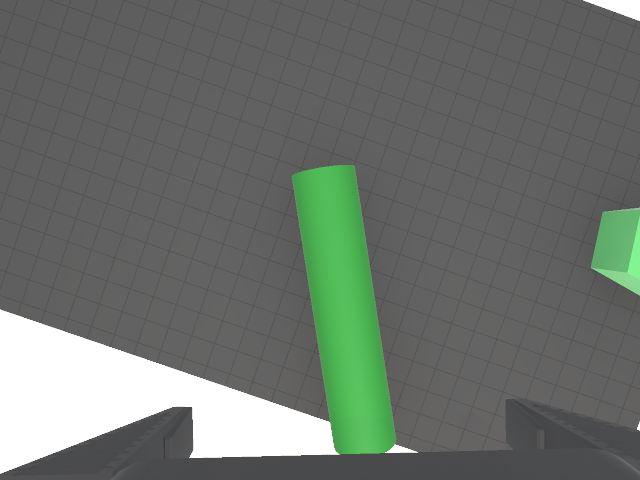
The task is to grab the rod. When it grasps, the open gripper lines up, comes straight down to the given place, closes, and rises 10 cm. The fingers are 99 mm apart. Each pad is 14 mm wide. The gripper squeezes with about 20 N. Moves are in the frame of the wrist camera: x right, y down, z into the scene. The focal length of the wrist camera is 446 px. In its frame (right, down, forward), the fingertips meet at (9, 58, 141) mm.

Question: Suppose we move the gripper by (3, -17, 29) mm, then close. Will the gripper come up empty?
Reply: Yes.

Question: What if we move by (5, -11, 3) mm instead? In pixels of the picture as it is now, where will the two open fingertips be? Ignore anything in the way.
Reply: (211, 390) and (515, 382)

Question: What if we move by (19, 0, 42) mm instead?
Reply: (268, 385) and (509, 379)

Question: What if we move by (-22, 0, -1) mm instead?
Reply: (122, 429) and (437, 421)
